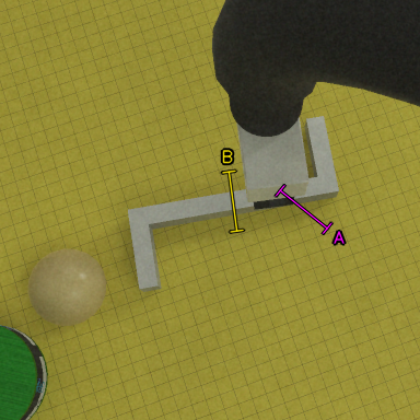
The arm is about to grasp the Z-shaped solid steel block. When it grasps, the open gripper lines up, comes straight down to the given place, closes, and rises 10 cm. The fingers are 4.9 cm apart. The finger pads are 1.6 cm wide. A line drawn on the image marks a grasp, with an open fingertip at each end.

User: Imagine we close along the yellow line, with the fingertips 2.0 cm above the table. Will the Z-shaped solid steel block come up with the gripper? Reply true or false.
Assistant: true
